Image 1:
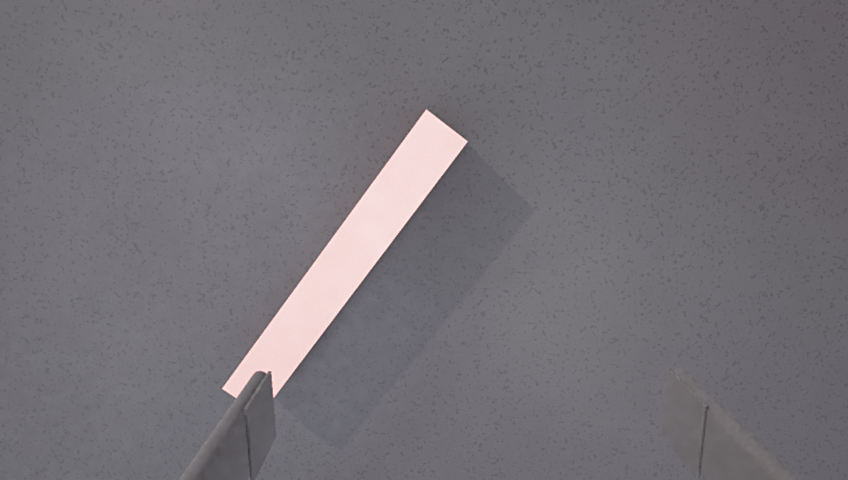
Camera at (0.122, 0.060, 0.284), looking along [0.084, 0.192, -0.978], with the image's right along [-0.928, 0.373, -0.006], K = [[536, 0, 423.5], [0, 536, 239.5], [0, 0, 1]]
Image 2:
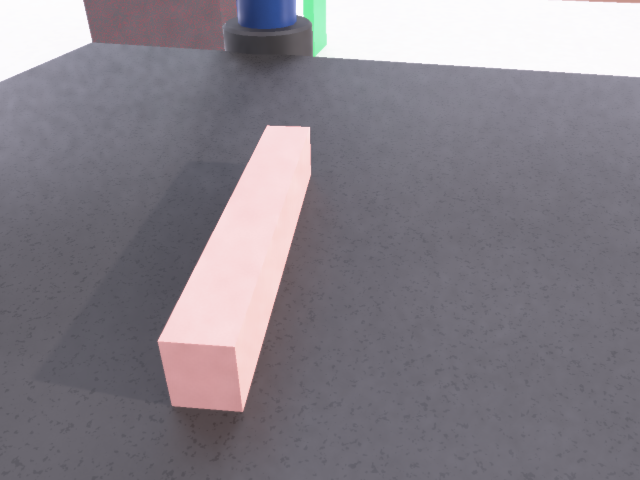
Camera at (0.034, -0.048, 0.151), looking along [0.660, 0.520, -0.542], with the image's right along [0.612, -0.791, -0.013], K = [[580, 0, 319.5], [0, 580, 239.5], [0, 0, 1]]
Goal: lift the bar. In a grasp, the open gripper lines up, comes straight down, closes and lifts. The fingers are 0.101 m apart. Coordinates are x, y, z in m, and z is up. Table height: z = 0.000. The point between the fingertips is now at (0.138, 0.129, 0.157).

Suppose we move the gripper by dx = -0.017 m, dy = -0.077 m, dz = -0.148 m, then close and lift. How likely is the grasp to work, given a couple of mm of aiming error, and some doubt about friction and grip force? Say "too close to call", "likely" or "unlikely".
unlikely

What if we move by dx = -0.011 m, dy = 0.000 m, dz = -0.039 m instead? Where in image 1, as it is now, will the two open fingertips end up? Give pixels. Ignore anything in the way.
(336, 332) and (644, 330)

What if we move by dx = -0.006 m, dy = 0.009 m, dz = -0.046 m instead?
(338, 353) and (631, 351)
